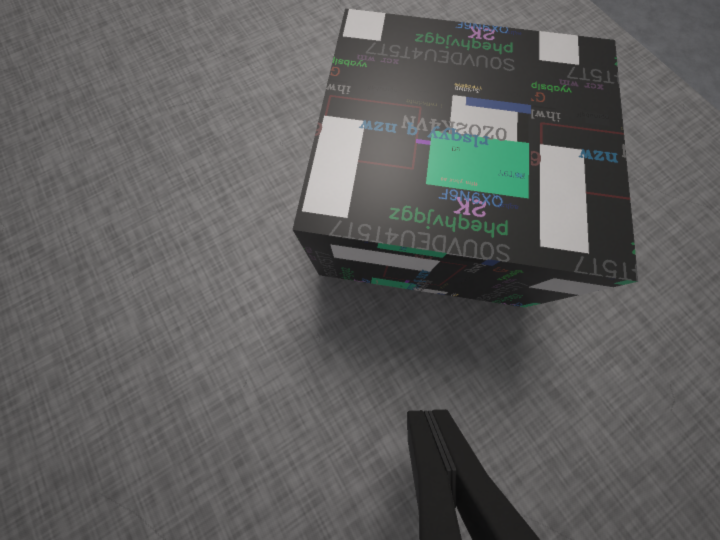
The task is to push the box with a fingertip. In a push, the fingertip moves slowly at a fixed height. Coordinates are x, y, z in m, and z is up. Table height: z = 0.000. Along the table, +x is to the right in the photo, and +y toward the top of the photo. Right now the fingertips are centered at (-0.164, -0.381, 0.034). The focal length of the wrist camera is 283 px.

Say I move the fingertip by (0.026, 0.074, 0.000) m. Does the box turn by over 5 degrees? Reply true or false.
true

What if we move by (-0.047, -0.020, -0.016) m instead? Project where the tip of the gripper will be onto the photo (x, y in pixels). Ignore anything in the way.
(313, 466)

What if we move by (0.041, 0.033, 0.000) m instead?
(519, 340)

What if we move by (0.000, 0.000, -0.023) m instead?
(416, 412)

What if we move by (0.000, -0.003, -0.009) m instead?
(423, 427)

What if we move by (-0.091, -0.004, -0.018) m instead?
(216, 424)

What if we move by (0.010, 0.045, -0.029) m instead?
(428, 317)
